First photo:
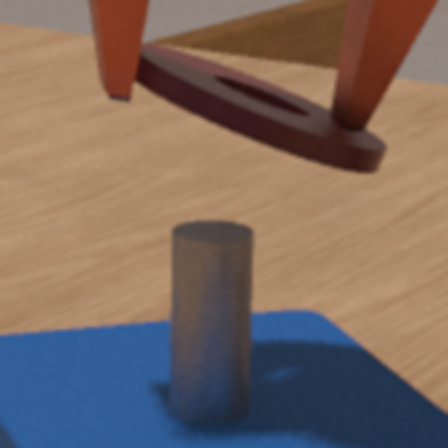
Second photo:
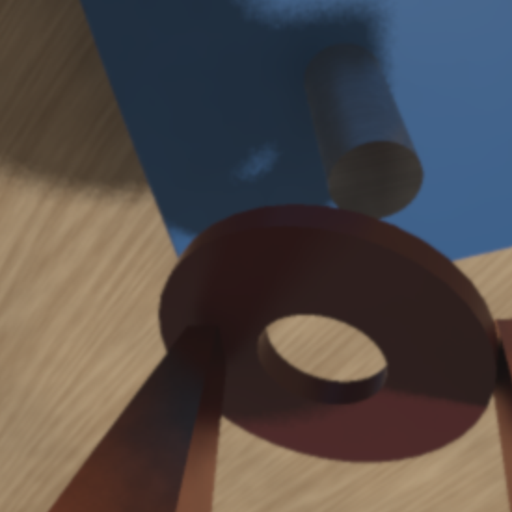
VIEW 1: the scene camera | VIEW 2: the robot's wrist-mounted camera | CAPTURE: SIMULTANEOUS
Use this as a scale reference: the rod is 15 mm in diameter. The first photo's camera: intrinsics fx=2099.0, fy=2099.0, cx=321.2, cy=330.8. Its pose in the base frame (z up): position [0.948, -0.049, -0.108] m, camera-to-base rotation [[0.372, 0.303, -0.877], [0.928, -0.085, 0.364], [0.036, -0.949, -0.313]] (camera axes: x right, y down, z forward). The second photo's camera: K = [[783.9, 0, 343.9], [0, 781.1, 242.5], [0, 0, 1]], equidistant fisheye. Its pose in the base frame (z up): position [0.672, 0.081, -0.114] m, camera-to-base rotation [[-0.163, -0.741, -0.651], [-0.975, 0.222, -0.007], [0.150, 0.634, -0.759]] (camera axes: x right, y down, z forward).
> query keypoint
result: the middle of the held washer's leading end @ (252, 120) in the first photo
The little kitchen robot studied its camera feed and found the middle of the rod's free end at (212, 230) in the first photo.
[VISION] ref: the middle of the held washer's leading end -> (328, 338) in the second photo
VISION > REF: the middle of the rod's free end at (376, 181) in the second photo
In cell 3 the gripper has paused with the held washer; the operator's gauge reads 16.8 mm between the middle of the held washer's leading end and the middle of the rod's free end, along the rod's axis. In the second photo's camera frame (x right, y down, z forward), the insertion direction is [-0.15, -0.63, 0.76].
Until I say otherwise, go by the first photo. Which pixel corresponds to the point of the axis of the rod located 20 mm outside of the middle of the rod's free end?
(215, 123)

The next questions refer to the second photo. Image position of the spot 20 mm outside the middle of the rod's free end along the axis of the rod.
(402, 265)

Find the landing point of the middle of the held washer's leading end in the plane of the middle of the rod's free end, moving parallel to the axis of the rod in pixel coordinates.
(315, 266)

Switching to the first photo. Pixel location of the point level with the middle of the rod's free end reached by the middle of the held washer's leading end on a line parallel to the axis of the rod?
(250, 206)

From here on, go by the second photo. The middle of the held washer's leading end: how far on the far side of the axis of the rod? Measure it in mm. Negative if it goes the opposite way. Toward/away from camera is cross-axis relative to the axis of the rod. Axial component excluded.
14.2

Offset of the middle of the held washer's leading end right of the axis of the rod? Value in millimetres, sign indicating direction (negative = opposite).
-12.8

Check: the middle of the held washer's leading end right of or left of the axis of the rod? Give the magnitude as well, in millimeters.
left, 12.8 mm

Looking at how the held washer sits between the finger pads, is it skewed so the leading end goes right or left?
right

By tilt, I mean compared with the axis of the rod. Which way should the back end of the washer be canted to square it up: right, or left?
It should be canted right.

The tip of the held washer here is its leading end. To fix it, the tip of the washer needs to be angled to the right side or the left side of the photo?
It needs to be angled to the left side.

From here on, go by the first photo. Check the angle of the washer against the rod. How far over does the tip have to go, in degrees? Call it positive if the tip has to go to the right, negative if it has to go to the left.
+20°

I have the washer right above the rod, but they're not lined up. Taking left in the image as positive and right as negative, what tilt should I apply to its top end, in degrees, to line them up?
20°

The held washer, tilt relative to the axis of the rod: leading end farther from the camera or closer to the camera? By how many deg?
closer, 4°

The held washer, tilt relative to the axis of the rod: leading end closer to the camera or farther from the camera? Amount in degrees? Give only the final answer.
closer, 4°
